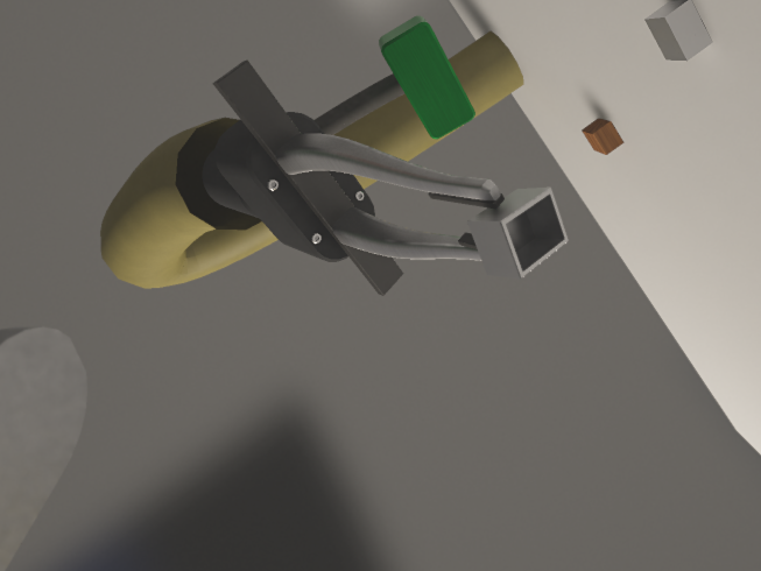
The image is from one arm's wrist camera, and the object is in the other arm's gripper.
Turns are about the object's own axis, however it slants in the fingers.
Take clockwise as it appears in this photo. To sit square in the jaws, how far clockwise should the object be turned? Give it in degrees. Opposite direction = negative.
-17
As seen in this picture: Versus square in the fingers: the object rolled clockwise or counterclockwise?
Clockwise
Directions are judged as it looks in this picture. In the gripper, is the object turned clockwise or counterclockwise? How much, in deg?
17° clockwise
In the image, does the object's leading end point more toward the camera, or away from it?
Toward
